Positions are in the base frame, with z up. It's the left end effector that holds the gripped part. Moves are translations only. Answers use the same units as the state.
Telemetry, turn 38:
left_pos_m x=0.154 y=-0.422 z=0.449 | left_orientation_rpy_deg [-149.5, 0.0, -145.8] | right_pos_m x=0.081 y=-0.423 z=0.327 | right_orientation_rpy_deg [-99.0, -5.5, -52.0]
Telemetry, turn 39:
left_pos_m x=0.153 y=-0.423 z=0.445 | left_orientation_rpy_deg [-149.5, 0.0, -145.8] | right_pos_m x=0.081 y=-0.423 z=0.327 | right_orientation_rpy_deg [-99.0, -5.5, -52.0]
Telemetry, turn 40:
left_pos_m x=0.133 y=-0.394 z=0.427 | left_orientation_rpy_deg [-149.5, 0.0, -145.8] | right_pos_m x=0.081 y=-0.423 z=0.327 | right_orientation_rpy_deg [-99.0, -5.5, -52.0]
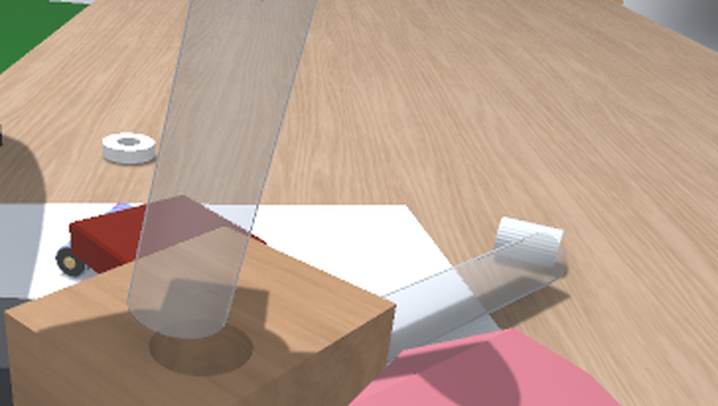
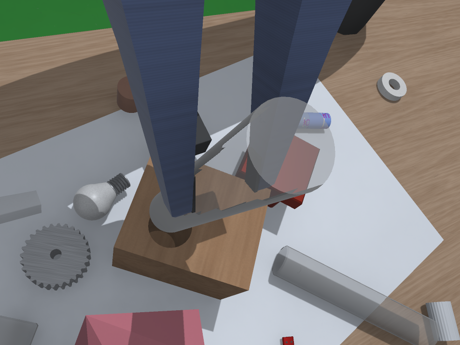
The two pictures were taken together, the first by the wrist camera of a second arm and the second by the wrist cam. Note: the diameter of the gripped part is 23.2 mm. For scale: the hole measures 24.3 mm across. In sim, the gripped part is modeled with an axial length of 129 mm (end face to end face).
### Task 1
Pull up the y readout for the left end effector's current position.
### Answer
-0.394
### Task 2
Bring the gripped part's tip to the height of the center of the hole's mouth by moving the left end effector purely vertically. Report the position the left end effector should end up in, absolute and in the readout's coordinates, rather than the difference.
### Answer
x=0.133 y=-0.394 z=0.419
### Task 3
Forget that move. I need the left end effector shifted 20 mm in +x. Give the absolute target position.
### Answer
x=0.153 y=-0.394 z=0.427
